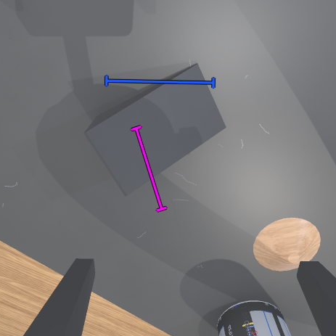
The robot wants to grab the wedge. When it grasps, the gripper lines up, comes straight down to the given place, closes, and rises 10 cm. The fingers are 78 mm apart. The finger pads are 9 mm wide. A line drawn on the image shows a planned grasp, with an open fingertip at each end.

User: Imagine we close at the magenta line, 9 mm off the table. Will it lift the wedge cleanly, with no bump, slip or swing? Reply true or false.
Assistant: false
